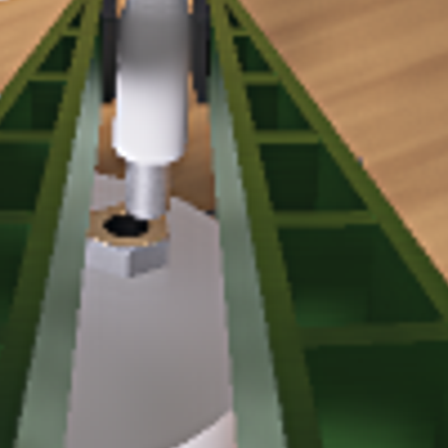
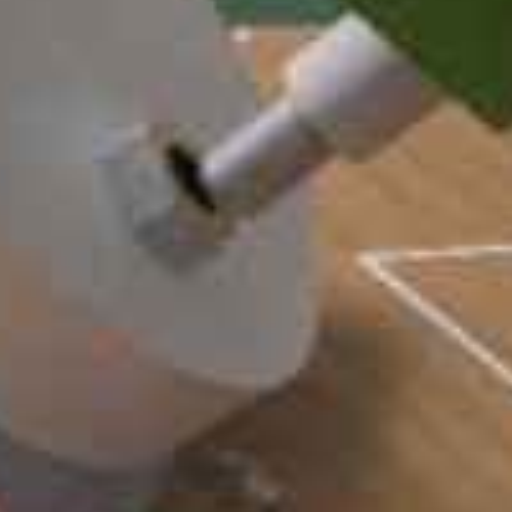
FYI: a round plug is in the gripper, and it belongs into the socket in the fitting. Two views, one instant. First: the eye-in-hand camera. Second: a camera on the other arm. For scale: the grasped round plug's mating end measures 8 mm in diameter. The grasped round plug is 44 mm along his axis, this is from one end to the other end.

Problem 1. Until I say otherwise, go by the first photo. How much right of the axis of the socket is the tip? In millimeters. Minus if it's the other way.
+3.6
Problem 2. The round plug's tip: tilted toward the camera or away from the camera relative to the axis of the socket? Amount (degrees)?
Away, 5°
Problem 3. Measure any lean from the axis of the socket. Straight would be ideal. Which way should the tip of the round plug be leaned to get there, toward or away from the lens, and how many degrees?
Toward the lens, 5°
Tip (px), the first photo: (147, 211)
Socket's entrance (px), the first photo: (126, 225)
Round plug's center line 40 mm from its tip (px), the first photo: (156, 7)
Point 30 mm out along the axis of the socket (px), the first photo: (133, 72)
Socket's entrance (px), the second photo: (192, 179)
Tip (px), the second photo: (221, 193)
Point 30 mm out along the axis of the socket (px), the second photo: (434, 18)
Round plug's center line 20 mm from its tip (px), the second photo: (373, 77)
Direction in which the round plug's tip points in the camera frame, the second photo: [-0.68, 0.54, 0.49]
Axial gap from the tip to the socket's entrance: 2.6 mm
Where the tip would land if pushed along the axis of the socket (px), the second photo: (201, 207)
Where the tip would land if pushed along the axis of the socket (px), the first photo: (146, 223)
